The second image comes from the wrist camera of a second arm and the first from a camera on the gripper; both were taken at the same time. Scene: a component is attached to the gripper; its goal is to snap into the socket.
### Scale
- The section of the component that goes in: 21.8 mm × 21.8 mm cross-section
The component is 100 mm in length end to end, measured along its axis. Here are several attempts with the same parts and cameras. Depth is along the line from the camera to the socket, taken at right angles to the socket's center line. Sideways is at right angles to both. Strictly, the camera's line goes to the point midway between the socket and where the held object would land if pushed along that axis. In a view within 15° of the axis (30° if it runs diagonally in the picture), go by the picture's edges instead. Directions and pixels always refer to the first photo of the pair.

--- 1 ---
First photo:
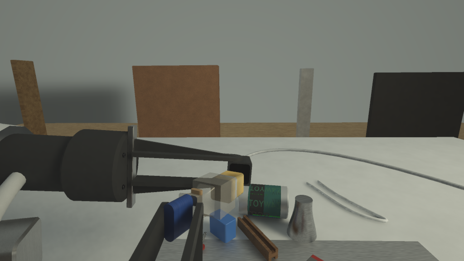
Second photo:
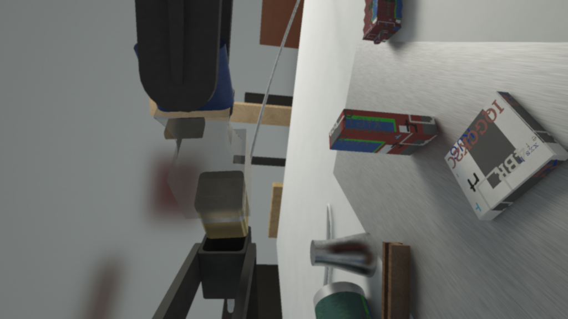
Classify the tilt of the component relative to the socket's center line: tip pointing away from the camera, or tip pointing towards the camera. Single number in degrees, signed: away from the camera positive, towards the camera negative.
4

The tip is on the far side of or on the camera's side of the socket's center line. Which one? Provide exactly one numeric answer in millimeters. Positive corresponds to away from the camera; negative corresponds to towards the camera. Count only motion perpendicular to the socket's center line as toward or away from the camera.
2.8

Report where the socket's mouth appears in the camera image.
[239, 173]

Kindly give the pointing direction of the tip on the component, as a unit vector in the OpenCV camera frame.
[0.45, -0.08, 0.89]

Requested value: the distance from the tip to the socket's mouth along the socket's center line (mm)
15.8 mm

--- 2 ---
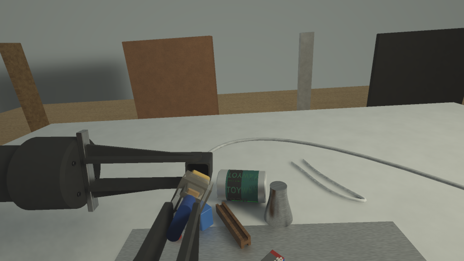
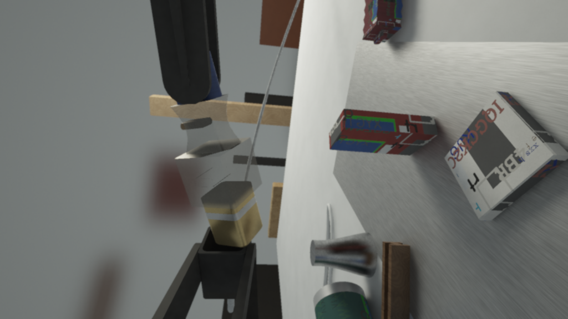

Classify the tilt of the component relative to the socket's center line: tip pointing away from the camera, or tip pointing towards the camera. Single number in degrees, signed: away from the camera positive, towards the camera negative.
12

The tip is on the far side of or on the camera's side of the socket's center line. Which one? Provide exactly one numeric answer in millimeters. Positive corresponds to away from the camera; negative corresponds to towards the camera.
8.0

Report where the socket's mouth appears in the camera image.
[197, 173]

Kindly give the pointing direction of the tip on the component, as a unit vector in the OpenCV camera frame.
[-0.02, -0.05, 1.00]

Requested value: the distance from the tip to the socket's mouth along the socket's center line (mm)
2.7 mm

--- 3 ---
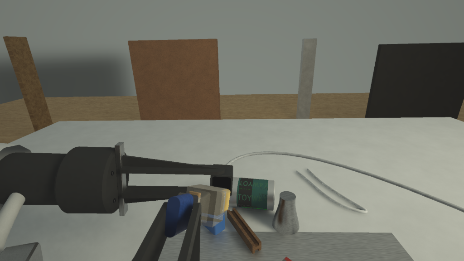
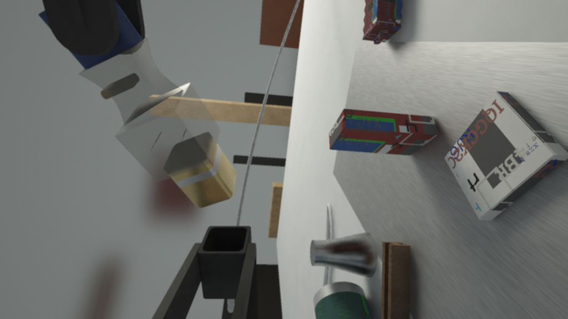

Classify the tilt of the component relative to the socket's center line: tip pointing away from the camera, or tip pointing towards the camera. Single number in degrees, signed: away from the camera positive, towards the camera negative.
22

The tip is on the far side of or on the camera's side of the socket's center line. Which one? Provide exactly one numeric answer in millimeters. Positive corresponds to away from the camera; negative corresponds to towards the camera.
-2.0

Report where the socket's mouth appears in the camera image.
[221, 185]

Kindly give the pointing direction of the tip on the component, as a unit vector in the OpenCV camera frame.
[0.27, 0.15, 0.95]

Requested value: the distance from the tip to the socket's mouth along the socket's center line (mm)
32.0 mm

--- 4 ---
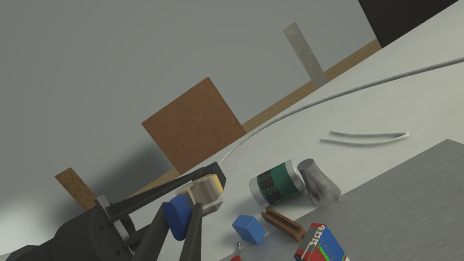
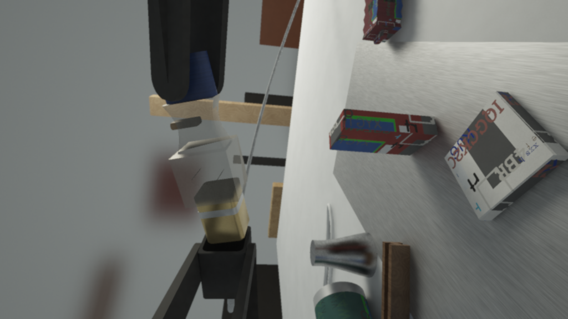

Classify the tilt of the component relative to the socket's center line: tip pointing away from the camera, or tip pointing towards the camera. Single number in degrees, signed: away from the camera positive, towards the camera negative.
6

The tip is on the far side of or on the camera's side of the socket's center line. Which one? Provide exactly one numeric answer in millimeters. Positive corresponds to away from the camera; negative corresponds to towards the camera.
-1.9

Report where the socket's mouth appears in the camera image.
[207, 185]

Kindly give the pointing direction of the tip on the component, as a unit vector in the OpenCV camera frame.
[0.15, 0.00, 0.99]

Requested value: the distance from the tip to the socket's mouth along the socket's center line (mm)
2.5 mm

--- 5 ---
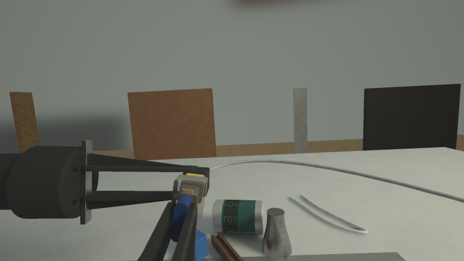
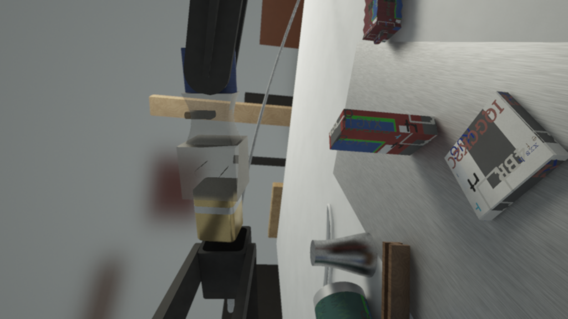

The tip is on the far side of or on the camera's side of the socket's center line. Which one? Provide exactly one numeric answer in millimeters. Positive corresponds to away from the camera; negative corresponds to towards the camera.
-2.4

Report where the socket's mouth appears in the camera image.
[194, 184]

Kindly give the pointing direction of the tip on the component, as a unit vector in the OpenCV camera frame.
[-0.06, -0.03, 1.00]

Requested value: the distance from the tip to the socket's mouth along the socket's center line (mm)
4.6 mm

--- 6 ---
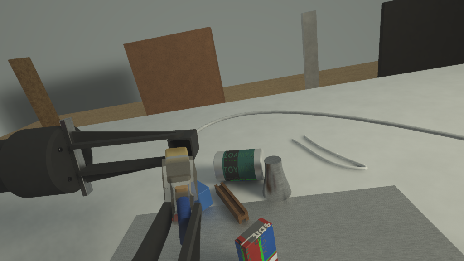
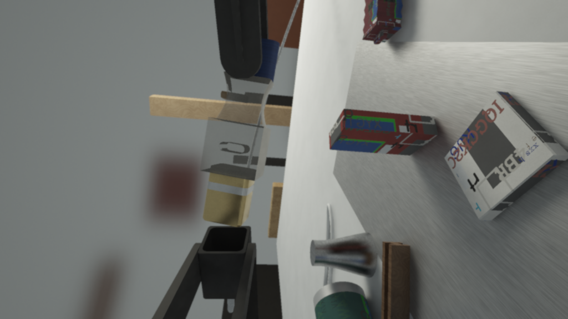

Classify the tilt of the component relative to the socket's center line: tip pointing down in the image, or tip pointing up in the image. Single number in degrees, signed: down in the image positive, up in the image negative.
-8

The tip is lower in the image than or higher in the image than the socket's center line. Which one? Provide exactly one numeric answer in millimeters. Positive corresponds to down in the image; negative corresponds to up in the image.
1.7

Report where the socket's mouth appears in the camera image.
[180, 149]

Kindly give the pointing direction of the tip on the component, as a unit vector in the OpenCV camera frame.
[-0.27, -0.41, 0.87]

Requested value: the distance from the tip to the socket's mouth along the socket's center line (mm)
14.4 mm
